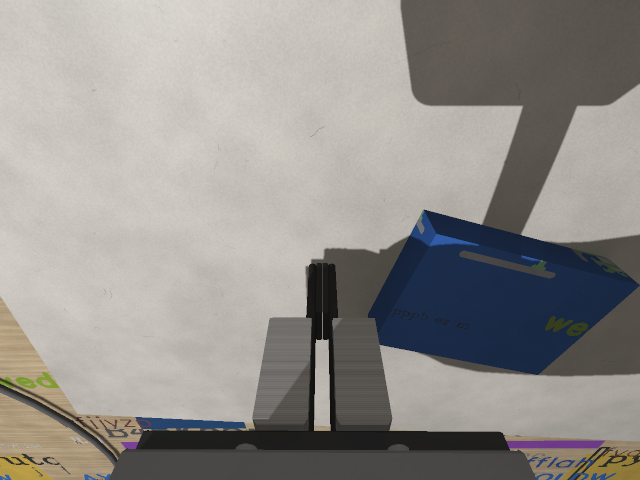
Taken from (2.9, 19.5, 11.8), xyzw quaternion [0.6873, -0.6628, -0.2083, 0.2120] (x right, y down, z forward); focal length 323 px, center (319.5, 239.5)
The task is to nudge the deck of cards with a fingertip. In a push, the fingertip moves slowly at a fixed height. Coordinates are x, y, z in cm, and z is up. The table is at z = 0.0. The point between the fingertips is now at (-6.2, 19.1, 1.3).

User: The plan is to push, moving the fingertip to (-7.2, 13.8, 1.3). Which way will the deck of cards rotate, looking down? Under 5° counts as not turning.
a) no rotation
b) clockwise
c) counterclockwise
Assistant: a

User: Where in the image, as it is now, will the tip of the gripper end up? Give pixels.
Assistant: (439, 298)

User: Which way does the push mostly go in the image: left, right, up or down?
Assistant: right

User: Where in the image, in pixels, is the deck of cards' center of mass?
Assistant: (487, 301)

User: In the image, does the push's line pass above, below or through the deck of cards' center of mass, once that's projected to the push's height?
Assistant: Through it
